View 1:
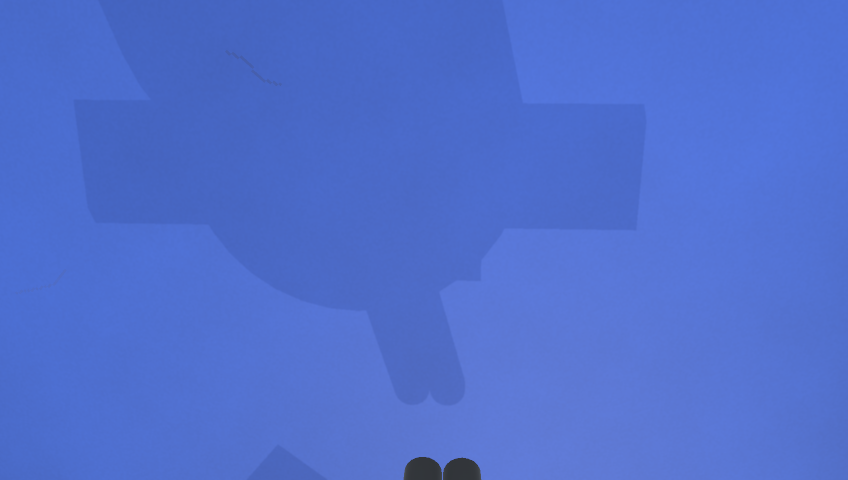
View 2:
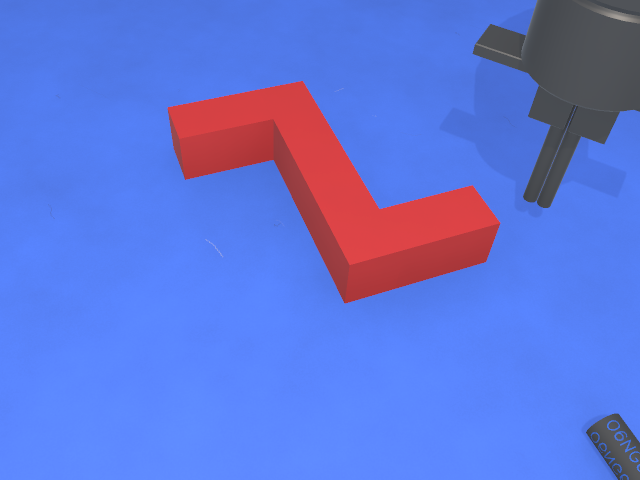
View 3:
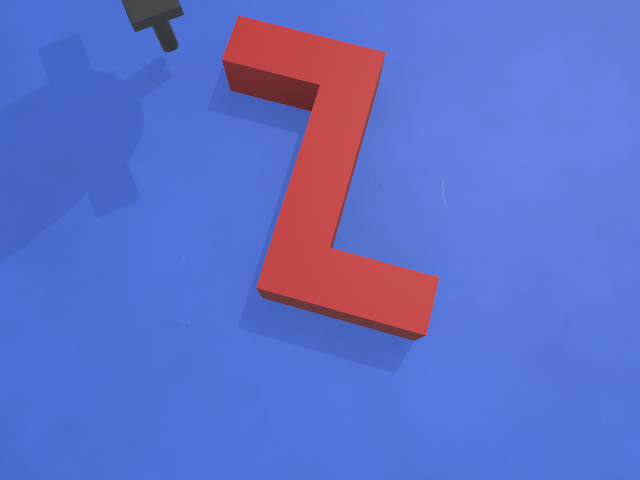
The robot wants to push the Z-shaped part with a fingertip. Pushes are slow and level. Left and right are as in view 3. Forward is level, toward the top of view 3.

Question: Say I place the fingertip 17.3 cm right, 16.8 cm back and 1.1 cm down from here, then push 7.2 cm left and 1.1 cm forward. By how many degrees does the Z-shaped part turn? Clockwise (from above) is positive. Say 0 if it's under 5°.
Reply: 15
